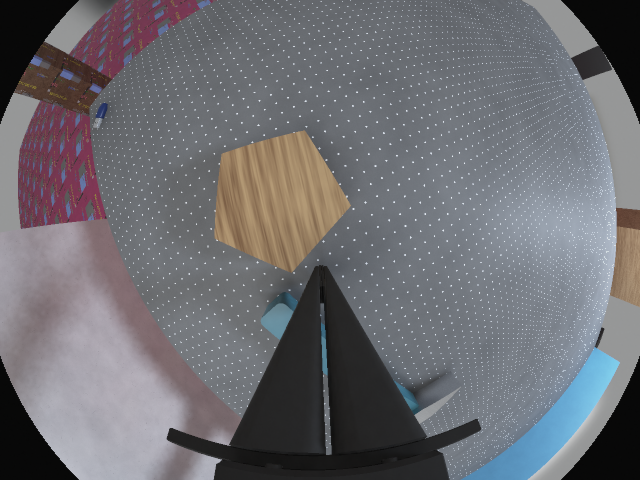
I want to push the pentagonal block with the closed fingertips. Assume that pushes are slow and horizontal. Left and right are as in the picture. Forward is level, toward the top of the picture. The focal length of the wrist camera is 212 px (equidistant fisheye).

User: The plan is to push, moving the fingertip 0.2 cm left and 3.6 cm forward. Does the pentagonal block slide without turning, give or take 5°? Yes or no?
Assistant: No
